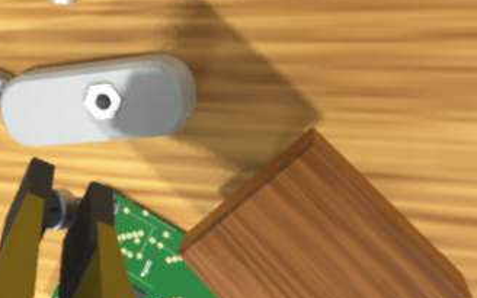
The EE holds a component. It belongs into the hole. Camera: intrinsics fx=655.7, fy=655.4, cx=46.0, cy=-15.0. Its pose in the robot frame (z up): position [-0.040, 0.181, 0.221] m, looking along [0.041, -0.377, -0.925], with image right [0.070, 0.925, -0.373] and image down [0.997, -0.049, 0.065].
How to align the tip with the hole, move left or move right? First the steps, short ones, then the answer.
Tip at (112,204), hole at (102,101)
Gap along the axis ≈ 43.7 mm
Pushed straight in, it lands at (150,154)
Its miss has a component of 48.0 px right
Scale that way ≈ 3.0 px/mm
Offset = 48.0 / 3.0 = 16.0 mm
Answer: Left
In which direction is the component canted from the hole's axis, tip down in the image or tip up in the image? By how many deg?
Down, 13°
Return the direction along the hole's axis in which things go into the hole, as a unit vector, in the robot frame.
[0.00, 0.00, -1.00]
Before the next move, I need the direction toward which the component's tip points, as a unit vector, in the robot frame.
[0.26, 0.39, -0.88]
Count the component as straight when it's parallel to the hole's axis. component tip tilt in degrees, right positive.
24
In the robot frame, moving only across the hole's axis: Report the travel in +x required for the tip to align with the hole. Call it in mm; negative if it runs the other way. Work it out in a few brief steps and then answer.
Move right ≈ -16.0 mm, along [0.08, 1.00, 0.00]
Move down in the image ≈ -15.6 mm, along [1.00, -0.08, 0.00]
x: -16.0 × 0.08 + -15.6 × 1.0 = -16.9 mm
Answer: -16.9
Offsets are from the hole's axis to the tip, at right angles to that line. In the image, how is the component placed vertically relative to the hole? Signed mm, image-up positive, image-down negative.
-15.6 mm
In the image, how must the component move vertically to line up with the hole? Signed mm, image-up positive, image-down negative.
+15.6 mm
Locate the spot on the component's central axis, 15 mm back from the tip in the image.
(72,207)
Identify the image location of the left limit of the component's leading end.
(104,203)
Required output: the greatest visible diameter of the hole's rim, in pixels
17 px
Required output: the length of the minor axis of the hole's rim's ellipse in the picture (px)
15 px
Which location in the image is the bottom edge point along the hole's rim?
(102,109)
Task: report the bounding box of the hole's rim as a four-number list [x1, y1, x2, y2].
[95, 93, 110, 109]
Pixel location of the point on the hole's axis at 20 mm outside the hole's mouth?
(83,117)
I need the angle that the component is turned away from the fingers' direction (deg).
48°
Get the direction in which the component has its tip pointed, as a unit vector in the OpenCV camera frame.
[0.71, 0.18, 0.68]
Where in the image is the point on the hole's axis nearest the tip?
(54,139)
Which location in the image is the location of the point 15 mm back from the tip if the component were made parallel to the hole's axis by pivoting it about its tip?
(94,228)
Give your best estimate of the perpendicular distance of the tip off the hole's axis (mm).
22.4 mm
